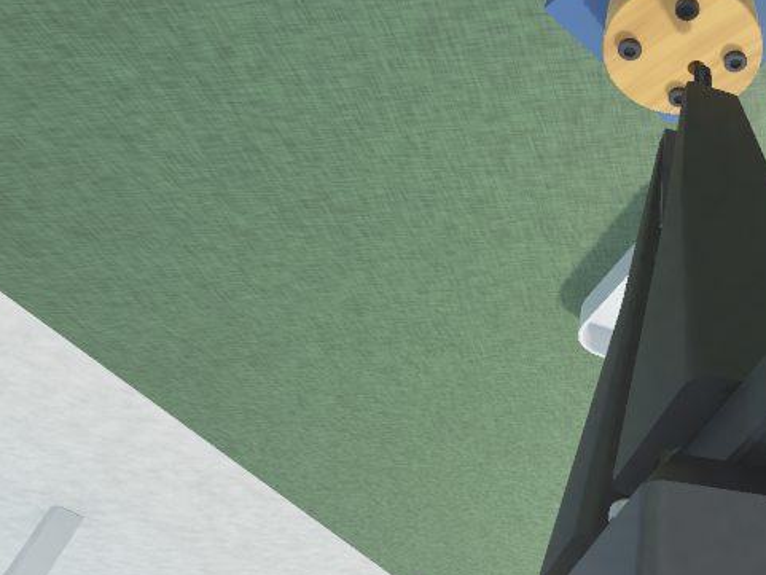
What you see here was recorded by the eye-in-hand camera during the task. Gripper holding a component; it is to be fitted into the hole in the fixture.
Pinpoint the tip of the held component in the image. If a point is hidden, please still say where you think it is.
(702, 72)
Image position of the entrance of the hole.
(696, 67)
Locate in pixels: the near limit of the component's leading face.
(702, 65)
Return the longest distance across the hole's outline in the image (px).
18 px
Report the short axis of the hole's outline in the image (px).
15 px
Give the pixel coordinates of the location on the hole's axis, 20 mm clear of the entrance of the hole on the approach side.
(699, 111)
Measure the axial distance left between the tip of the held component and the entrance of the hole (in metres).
0.0074 m
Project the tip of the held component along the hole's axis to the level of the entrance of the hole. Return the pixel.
(701, 57)
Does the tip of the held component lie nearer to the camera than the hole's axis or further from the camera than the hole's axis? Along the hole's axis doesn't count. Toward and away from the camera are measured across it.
nearer
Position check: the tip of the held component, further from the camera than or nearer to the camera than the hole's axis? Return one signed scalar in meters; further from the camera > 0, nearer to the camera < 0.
-0.0037
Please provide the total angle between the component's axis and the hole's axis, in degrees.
2 degrees
